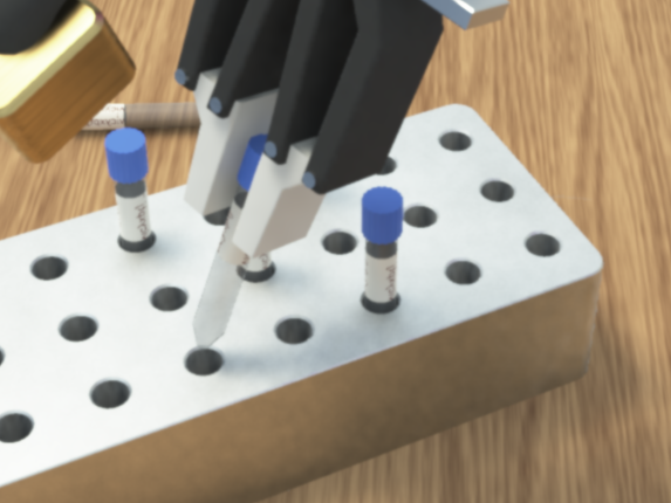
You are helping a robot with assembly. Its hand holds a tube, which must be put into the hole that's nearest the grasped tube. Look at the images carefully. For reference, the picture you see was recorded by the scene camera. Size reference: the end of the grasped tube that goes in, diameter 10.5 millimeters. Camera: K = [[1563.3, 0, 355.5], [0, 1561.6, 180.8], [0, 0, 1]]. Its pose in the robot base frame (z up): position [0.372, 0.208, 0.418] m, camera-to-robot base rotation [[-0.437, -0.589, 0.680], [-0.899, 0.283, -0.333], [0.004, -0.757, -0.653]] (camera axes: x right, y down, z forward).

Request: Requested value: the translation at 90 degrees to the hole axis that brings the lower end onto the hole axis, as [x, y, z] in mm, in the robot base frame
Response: [-0.8, -0.4, 0.0]
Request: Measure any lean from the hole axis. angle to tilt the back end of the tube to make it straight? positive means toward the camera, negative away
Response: +5°
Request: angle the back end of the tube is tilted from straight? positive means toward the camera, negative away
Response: -5°
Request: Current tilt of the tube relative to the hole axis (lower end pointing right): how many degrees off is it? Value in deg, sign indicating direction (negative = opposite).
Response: -18
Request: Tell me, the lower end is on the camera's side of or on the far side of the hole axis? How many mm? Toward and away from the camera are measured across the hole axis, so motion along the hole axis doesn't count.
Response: 1 mm to the far side
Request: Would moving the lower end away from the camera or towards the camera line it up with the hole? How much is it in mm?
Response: 1 mm towards
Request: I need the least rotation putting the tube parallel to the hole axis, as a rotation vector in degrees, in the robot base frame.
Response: [-19, 1, 0]
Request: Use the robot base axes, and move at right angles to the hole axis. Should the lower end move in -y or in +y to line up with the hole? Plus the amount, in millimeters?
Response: 0 mm
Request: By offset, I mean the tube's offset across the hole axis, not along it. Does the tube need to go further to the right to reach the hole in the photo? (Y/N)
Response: Y
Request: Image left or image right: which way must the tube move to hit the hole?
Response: Image right
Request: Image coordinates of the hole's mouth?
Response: (204, 360)
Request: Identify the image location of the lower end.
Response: (201, 348)
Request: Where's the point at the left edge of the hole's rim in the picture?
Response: (185, 362)
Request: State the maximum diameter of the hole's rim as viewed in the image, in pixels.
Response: 38
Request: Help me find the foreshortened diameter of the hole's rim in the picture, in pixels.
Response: 27
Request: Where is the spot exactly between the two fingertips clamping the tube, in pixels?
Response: (244, 218)
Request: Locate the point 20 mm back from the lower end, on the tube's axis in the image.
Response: (217, 300)
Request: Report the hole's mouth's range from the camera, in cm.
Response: 49.9 cm
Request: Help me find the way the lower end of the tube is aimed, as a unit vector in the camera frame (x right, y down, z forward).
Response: [-0.31, 0.79, 0.53]
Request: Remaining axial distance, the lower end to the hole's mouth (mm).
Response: 5 mm
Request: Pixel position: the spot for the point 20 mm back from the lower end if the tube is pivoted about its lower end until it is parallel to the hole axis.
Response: (197, 303)
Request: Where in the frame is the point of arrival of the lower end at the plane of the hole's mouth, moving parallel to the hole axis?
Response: (202, 359)
